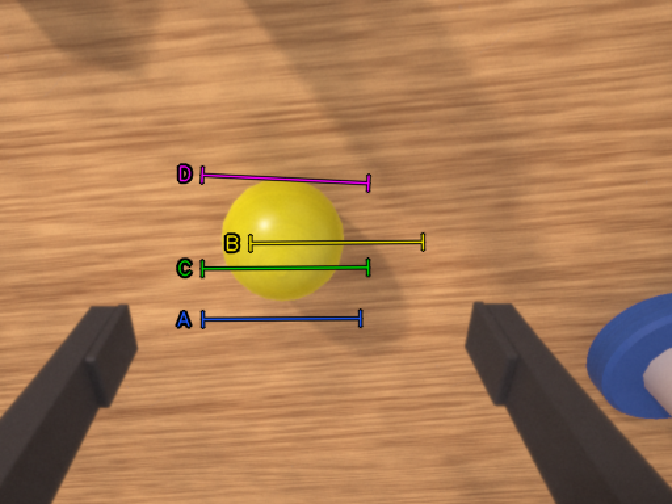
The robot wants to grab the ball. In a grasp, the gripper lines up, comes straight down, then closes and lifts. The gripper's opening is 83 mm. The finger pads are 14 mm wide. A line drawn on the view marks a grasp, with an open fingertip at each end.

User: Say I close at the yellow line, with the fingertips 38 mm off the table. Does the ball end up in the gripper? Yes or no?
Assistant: No
